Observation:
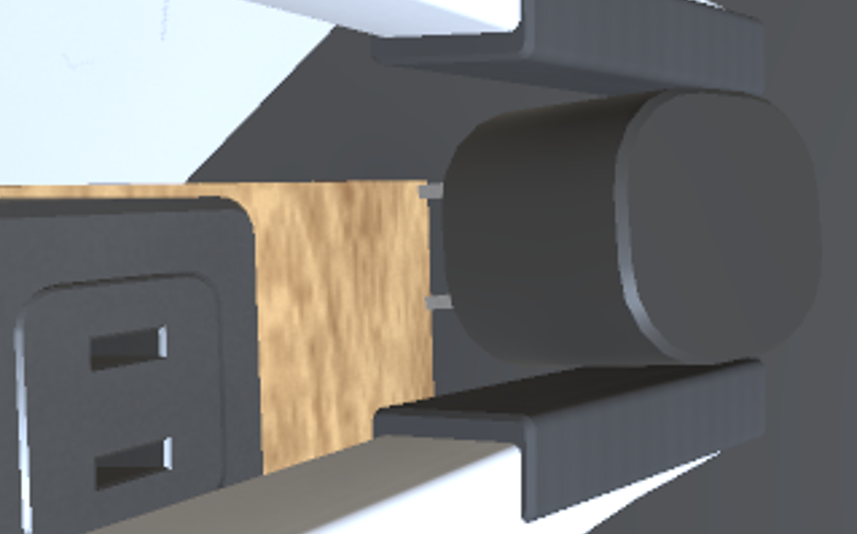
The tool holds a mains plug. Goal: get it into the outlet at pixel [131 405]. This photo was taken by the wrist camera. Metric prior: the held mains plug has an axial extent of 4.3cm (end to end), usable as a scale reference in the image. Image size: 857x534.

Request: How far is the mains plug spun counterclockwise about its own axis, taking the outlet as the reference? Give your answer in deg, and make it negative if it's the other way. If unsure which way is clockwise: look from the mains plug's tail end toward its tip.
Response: -2
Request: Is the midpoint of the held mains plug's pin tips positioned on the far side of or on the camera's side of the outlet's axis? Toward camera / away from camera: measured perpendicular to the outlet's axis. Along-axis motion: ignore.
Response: Far side
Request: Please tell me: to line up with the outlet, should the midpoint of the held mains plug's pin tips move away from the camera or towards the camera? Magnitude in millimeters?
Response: Towards, 7.4 mm
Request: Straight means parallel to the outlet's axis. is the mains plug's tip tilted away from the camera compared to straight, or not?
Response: yes
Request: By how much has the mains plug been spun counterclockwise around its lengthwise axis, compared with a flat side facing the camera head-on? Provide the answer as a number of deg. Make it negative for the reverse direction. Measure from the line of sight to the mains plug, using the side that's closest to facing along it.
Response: -2
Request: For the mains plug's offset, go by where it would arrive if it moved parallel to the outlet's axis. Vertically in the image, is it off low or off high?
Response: High
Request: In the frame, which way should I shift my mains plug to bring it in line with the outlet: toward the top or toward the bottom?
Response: bottom
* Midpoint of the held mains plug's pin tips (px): x=446, y=246
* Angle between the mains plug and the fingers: 82°
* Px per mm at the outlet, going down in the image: 9.3
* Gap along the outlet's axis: 28.8 mm
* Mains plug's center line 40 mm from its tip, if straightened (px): x=783, y=244
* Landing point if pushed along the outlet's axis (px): x=207, y=247
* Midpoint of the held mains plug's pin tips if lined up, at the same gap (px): x=388, y=405
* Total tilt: 20°
